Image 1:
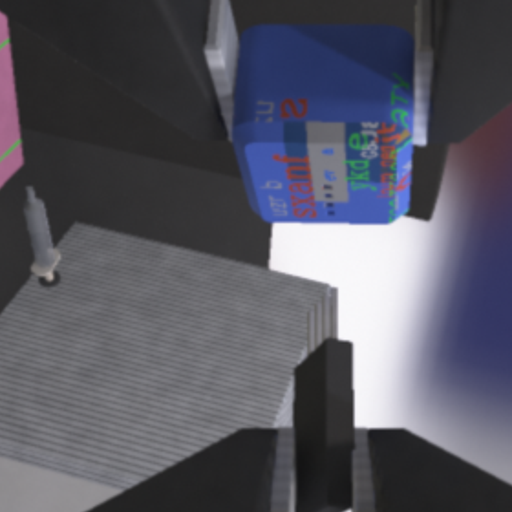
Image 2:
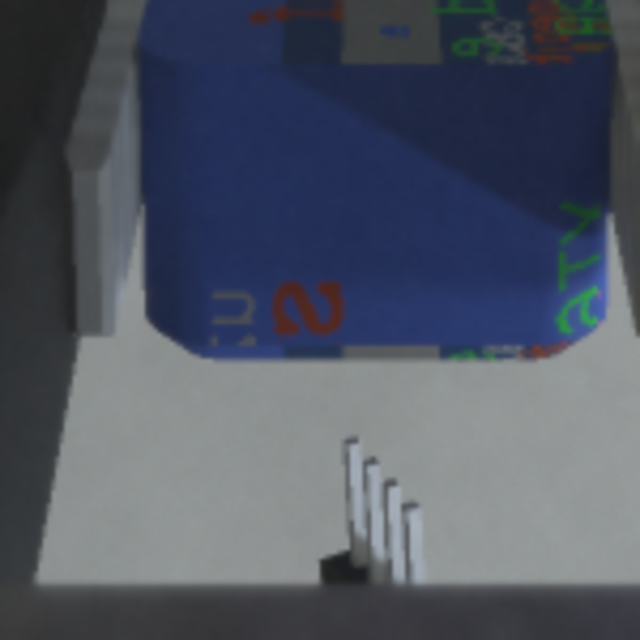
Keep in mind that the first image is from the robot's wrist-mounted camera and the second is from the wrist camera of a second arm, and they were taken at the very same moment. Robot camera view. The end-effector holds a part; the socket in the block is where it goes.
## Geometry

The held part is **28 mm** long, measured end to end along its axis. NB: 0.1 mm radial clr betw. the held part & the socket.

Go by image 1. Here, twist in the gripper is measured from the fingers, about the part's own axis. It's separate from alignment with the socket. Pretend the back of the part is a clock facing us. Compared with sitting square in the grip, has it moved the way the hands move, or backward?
It has moved the way the hands move, 22°.

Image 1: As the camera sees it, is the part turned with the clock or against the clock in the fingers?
with

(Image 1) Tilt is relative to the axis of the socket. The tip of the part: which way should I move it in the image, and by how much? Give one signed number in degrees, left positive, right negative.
-3°

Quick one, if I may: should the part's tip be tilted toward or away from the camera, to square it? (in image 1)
Toward

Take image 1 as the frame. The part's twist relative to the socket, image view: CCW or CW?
CW

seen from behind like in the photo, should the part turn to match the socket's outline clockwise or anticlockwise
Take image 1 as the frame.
anticlockwise

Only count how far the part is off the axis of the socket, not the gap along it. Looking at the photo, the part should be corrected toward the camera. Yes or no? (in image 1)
No
